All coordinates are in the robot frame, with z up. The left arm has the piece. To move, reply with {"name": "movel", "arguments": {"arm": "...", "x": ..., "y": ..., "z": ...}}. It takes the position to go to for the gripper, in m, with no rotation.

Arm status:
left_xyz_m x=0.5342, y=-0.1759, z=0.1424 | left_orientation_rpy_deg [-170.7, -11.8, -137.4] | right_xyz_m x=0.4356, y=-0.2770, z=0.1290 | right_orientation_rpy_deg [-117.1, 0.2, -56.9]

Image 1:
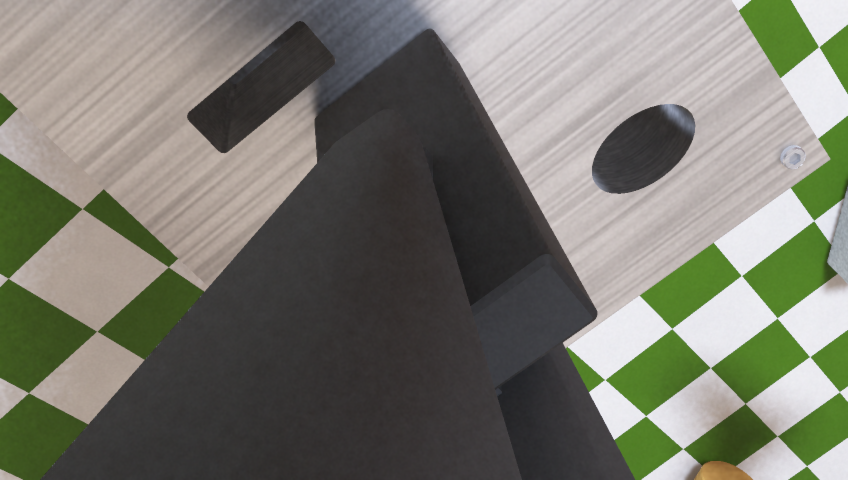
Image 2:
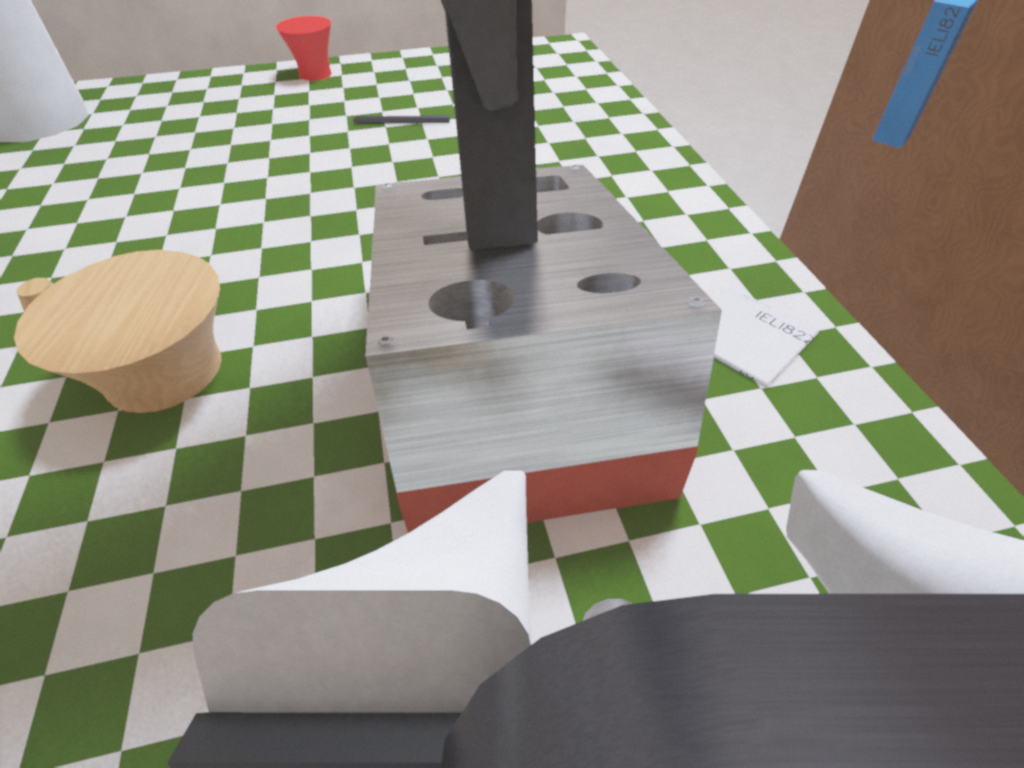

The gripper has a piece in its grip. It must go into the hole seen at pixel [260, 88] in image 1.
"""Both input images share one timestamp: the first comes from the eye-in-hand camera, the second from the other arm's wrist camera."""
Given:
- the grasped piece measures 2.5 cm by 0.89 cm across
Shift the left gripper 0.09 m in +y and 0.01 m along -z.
{"name": "movel", "arguments": {"arm": "left", "x": 0.5342, "y": -0.0859, "z": 0.1324}}
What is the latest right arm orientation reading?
[-117.1, 0.2, -56.9]
